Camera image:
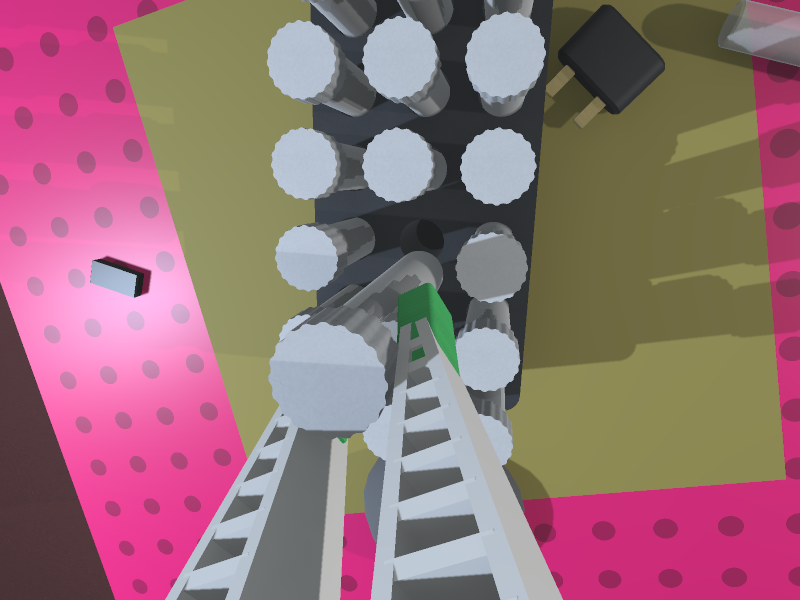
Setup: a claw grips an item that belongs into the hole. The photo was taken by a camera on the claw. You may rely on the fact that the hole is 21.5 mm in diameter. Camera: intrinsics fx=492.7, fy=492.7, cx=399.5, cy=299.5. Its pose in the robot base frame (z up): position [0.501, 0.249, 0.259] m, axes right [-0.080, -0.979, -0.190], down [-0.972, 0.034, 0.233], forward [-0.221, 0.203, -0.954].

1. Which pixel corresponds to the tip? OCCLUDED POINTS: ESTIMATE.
(419, 274)
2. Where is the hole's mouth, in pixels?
(421, 241)
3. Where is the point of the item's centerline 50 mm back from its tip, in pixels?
(395, 302)
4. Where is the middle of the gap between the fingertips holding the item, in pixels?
(376, 329)
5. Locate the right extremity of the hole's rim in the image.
(443, 242)
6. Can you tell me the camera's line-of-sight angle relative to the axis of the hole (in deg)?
11 degrees
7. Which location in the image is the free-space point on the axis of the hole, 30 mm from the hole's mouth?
(411, 250)
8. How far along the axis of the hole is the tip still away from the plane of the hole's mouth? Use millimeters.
Unclear when looking along the axis: roughly 22 to 47 mm. A side view would settle it.
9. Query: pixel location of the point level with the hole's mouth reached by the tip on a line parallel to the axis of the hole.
(430, 261)
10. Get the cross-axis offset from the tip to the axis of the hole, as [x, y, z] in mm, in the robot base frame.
[9.5, 3.7, 0.0]
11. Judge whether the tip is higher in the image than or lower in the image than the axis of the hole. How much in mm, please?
Lower, 9 mm
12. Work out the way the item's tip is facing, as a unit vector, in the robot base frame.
[0.00, -0.01, -1.00]
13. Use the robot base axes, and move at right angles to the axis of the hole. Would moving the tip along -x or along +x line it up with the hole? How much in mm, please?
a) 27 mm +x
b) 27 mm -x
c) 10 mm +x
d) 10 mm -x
c
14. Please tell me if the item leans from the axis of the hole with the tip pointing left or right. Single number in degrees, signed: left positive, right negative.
0
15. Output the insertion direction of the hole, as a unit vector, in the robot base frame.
[0.00, 0.00, -1.00]
